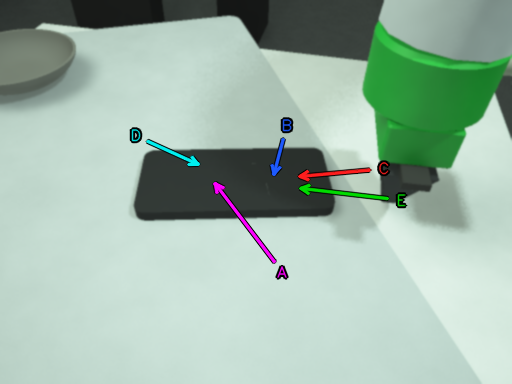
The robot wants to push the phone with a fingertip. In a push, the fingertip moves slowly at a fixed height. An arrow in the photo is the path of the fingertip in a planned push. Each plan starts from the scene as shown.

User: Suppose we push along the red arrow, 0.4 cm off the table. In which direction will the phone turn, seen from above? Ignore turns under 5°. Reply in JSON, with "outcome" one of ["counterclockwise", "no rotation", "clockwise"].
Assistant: {"outcome": "no rotation"}

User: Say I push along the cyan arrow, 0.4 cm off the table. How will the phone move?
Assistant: It slides, and turns counterclockwise by about 15° (seen from above).
